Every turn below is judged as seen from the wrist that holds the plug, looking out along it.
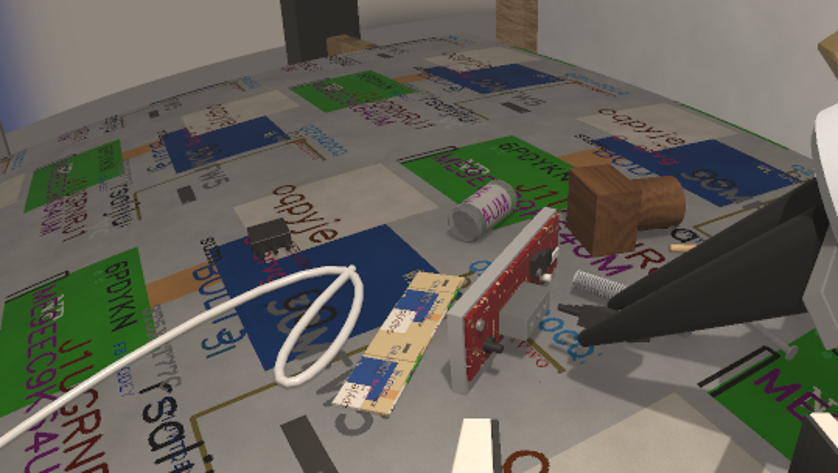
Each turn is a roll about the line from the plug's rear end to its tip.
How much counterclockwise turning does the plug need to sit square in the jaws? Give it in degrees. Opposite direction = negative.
32

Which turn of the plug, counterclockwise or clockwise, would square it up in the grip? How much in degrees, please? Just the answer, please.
counterclockwise, 32°
